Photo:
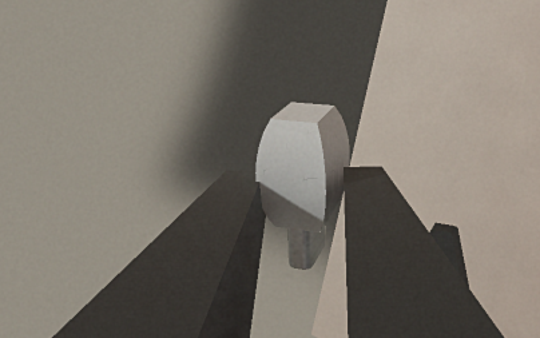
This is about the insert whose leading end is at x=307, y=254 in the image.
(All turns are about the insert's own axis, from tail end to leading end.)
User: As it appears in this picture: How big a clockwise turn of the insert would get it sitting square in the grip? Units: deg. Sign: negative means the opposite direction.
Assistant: -17
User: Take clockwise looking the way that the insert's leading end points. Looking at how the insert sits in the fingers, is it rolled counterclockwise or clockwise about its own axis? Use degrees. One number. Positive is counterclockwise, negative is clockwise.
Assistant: -17
